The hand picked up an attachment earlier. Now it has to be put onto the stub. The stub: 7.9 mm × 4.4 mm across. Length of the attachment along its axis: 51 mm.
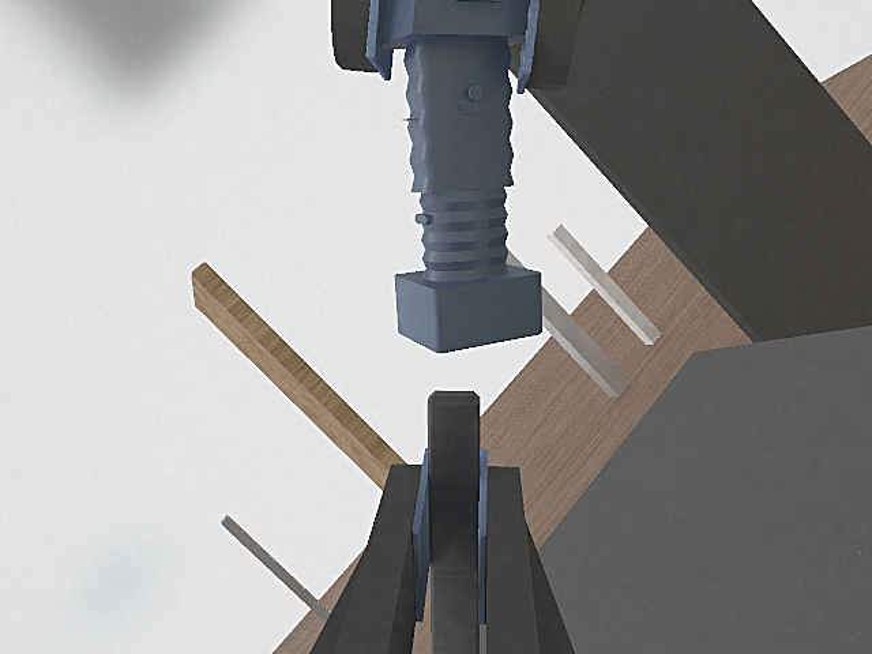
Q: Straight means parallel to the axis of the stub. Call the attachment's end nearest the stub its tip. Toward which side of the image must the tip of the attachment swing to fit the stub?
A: Left

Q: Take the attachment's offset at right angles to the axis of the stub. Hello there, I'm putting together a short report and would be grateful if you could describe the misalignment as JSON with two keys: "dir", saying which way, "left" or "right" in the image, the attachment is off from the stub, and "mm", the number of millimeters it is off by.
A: {"dir": "right", "mm": 2.3}

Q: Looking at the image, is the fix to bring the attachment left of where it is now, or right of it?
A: The fix is to bring it left.

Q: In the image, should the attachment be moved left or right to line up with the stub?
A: Left
